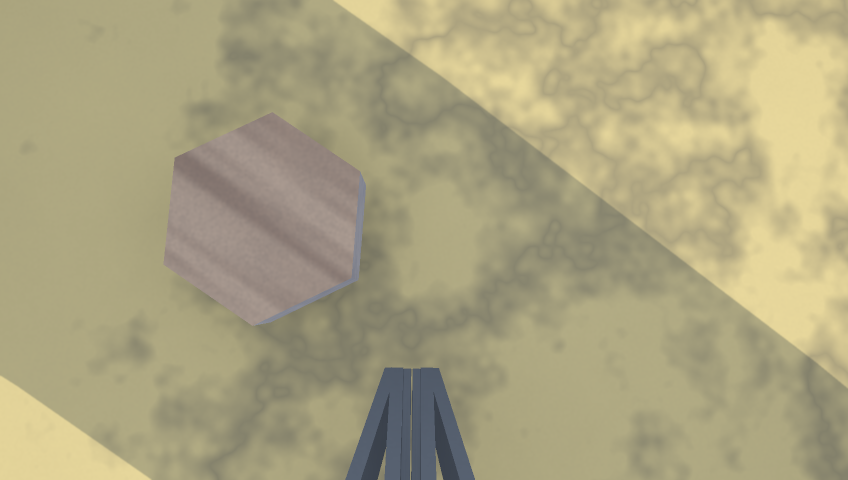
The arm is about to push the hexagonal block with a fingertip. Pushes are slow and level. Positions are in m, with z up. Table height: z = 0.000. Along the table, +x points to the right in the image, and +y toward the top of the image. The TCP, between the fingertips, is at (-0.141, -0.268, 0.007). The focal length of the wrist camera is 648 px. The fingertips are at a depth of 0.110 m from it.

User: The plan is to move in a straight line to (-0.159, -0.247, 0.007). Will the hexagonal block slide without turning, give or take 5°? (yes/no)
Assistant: yes

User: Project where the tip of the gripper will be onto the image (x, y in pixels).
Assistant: (306, 263)

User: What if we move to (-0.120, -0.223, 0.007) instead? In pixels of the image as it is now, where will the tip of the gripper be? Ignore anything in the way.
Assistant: (528, 128)
